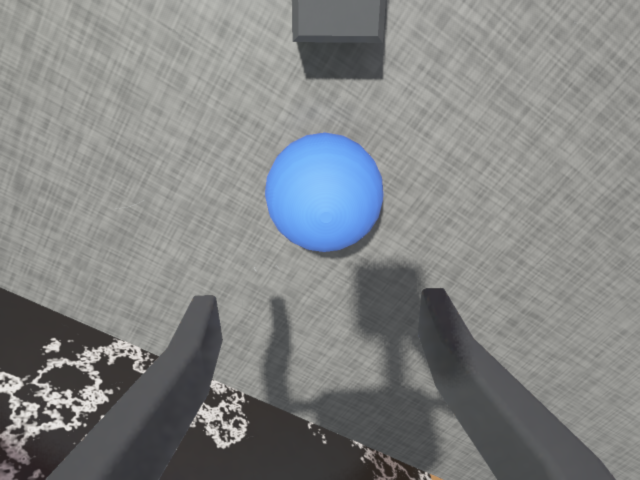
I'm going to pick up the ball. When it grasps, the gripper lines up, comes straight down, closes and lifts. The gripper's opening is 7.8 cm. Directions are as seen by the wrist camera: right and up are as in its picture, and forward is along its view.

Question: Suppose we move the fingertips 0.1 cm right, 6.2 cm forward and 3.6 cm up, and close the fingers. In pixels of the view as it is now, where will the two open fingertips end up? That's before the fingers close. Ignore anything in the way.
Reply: (248, 230) and (396, 226)

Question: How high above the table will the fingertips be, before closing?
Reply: 5.5 cm

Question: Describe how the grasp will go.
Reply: It slips out of the fingers as they lift.
